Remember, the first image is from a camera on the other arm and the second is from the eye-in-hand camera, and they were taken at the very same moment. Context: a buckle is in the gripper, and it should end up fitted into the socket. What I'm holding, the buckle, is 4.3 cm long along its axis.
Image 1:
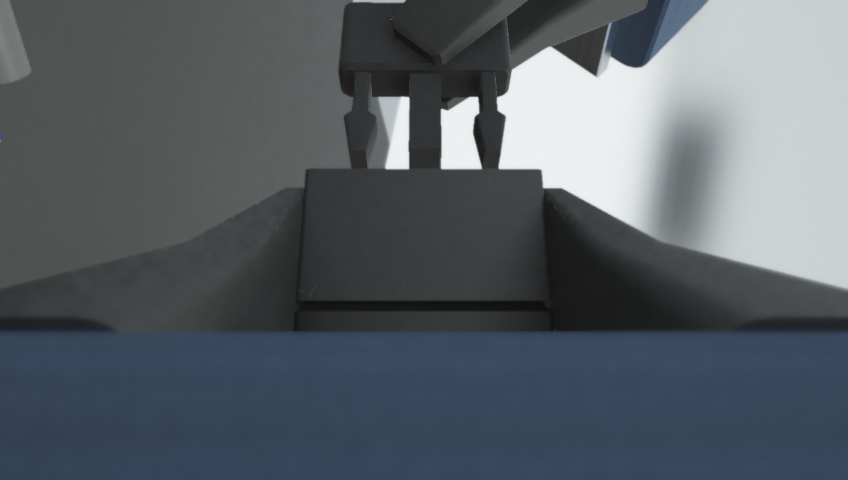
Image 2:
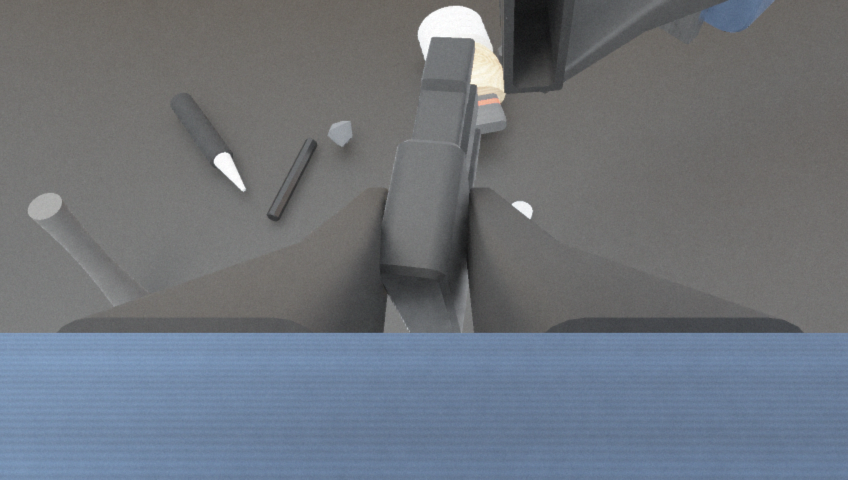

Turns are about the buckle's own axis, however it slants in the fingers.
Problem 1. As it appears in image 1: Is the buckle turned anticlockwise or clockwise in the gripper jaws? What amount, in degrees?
clockwise, 6°
